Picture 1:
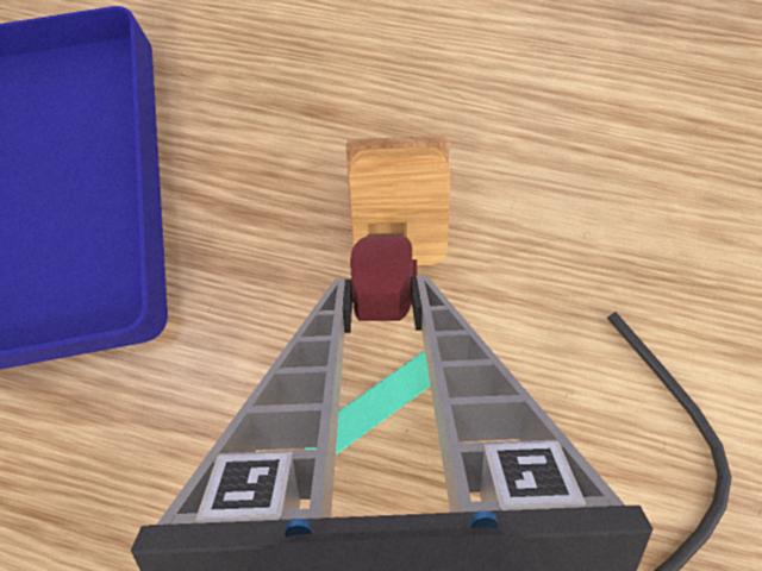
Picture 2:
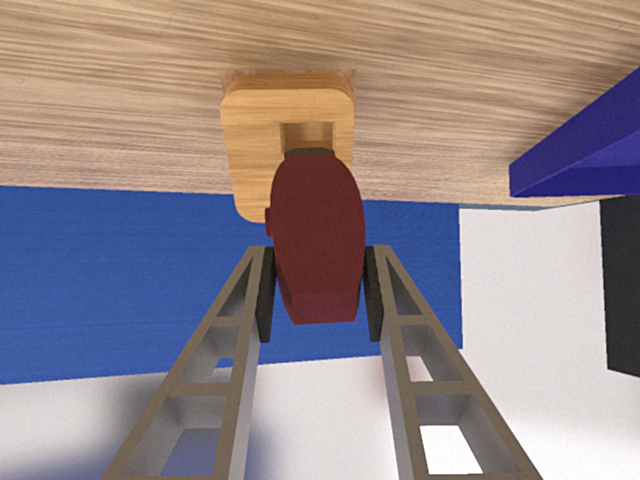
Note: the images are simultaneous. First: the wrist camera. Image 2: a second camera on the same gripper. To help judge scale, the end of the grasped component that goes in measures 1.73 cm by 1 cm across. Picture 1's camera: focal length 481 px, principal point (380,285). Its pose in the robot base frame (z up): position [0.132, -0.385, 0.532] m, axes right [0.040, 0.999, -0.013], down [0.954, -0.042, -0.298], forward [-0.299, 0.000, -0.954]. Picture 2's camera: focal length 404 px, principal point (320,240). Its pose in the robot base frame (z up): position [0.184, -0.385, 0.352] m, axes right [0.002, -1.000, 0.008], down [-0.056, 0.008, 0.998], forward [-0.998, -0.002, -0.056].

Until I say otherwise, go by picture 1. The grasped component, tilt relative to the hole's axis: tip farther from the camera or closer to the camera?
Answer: farther

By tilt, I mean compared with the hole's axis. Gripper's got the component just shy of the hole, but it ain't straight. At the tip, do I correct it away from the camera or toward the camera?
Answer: Toward

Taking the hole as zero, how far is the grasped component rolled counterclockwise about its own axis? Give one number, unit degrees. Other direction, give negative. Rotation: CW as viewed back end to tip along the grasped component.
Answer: 0

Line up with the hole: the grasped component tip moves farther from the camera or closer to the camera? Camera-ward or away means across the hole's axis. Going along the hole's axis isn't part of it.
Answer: farther

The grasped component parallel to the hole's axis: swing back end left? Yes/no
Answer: no

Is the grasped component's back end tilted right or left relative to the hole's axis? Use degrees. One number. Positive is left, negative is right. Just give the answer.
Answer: +4
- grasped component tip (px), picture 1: (386,239)
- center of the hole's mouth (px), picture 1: (386,234)
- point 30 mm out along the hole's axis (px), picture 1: (388,260)
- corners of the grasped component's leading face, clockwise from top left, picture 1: (376,233), (396,233), (396,244), (377,244)
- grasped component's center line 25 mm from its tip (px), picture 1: (384,259)
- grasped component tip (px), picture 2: (308,154)
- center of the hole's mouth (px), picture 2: (307,138)
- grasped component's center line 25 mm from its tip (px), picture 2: (312,195)
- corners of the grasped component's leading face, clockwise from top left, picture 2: (295,148), (321,147), (321,160), (295,161)
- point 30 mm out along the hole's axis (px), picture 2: (306,180)
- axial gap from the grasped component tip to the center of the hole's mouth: 9.3 mm
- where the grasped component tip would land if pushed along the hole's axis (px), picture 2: (309,142)
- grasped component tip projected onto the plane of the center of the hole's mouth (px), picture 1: (385,231)

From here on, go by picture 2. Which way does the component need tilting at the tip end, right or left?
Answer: Right

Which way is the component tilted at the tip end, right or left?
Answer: Left
